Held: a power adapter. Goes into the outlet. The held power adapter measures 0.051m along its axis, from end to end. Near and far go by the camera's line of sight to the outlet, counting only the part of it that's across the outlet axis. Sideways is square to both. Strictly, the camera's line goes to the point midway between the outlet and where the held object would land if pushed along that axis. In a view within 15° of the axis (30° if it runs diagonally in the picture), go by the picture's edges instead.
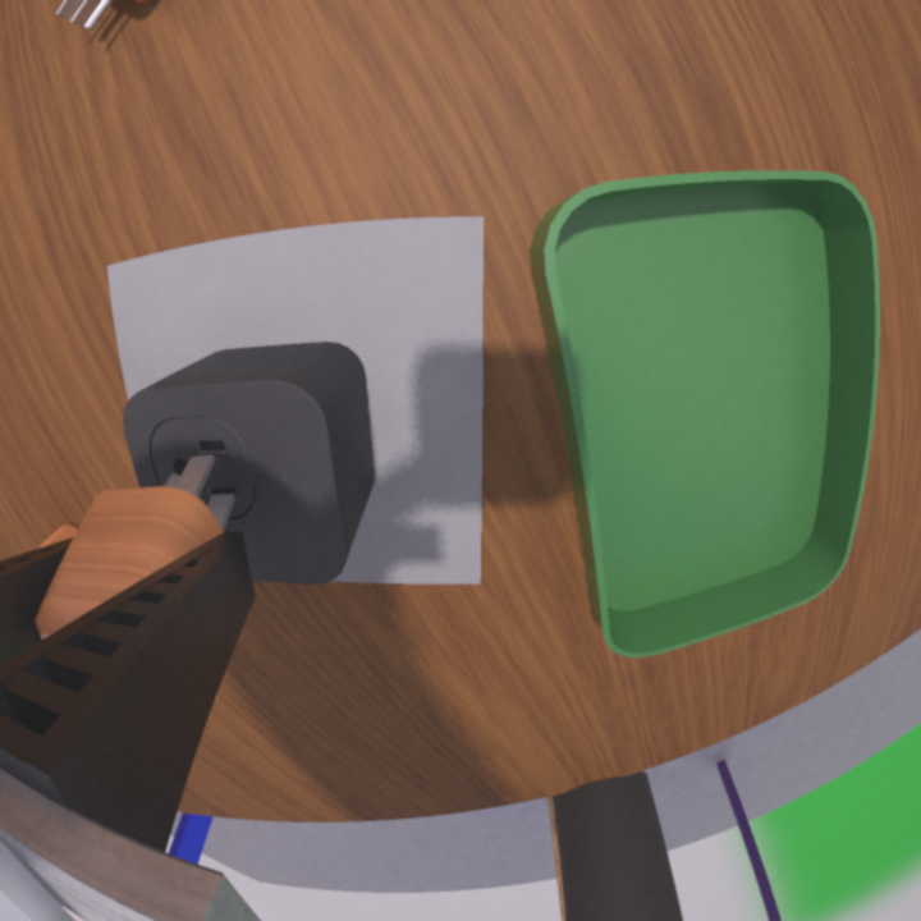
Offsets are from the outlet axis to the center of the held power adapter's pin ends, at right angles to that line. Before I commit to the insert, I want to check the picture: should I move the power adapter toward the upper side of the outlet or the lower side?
Move it toward the upper side in the picture.
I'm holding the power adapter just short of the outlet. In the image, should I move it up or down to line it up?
up
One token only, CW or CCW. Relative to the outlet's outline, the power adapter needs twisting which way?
CW
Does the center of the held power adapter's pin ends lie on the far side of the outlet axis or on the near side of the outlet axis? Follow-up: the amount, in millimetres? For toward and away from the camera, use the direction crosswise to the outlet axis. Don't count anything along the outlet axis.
0 mm
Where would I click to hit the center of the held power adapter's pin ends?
(196, 478)
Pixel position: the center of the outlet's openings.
(199, 470)
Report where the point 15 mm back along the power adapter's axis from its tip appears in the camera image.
(175, 525)
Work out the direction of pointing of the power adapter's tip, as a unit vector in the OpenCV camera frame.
[-0.05, -0.67, 0.74]
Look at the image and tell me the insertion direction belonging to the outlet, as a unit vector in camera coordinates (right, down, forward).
[-0.01, -0.42, 0.91]
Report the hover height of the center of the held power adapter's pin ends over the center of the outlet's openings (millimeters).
3
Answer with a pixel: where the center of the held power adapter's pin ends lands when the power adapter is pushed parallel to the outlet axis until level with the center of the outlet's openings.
(203, 472)
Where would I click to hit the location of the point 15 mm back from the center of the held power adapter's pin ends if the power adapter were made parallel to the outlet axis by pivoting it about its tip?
(165, 509)
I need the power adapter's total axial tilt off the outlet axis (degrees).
18
